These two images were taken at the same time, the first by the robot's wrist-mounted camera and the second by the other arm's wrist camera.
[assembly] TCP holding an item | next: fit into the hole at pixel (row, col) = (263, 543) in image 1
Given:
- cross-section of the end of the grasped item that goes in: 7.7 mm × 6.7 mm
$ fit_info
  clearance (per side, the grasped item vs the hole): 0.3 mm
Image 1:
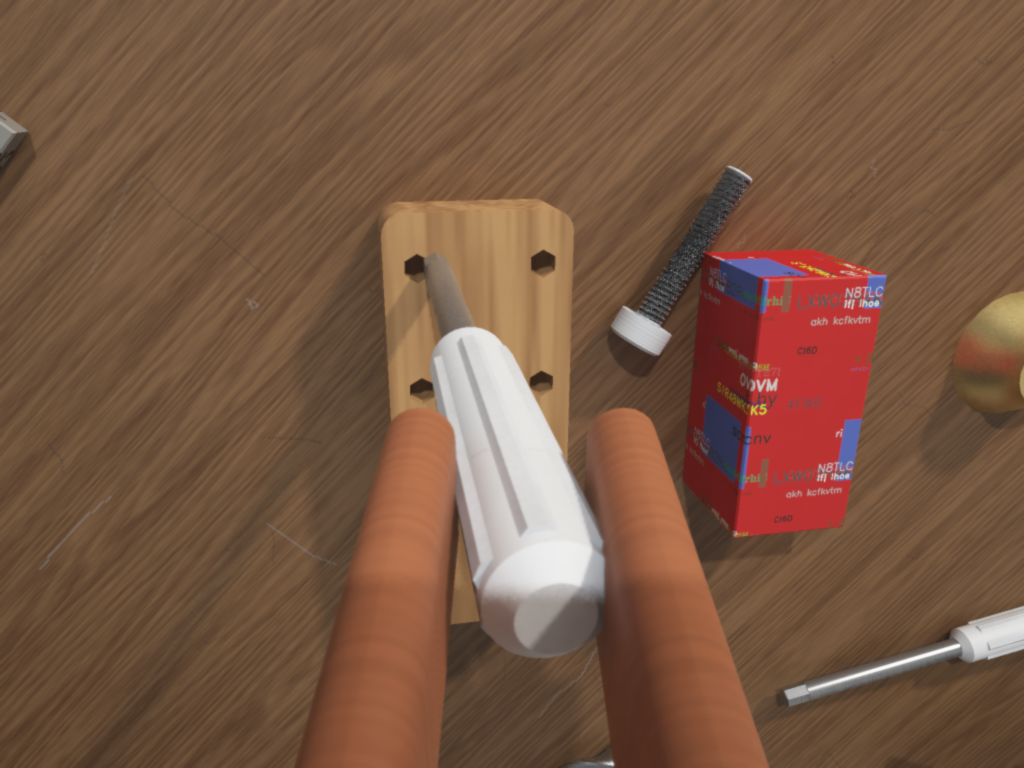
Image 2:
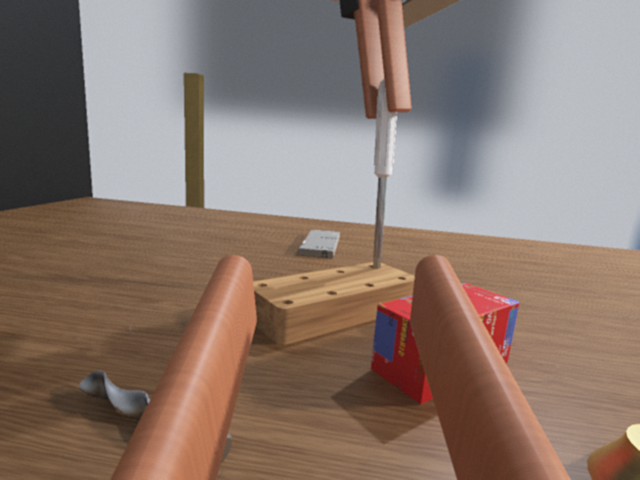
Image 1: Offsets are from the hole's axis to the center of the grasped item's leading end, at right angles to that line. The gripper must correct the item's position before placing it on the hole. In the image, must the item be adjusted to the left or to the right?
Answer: To the right

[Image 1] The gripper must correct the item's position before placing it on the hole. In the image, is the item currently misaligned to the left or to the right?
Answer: To the left

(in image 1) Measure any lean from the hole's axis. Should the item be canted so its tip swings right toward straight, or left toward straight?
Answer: Left

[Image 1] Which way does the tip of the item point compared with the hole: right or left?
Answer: Right
